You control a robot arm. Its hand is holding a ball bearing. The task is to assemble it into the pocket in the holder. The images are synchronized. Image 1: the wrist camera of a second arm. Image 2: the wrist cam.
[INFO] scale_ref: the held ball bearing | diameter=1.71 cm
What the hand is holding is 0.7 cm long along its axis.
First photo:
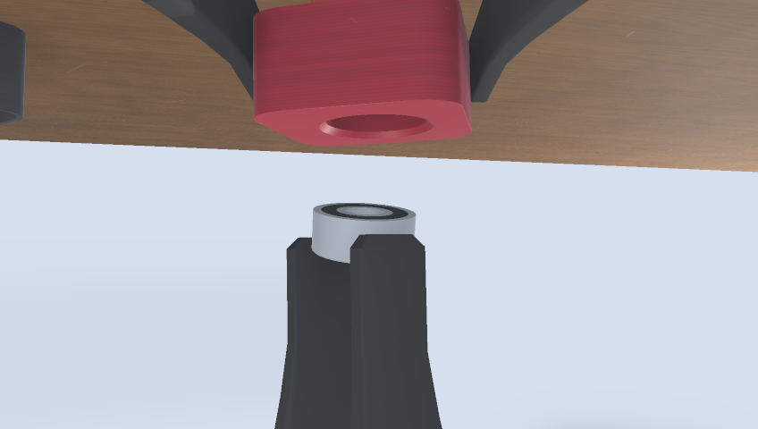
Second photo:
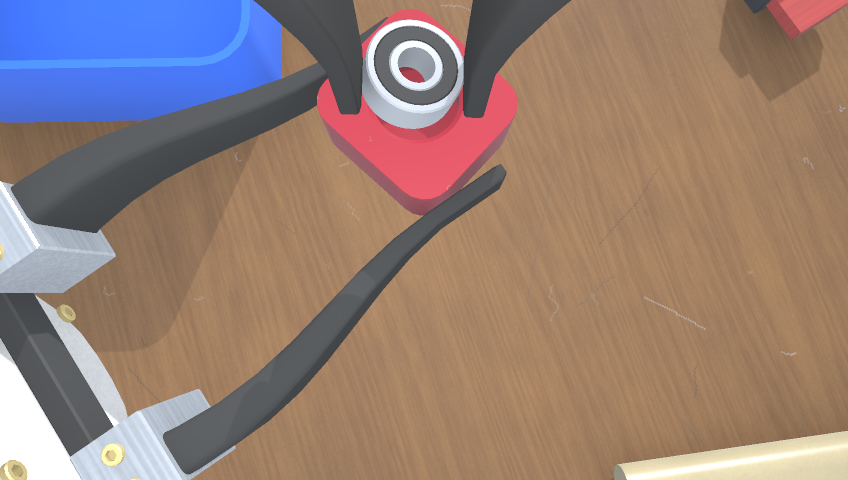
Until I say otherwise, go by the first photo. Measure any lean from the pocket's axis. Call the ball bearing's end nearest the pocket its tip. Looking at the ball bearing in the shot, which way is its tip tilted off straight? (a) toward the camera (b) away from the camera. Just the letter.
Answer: a

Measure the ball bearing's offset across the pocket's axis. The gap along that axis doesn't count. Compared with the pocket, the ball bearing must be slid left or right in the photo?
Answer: Right

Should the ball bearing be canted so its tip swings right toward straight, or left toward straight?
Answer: Left

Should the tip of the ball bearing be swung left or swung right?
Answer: It should be swung left.

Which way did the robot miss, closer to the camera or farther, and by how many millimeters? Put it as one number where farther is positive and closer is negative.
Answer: -3 mm
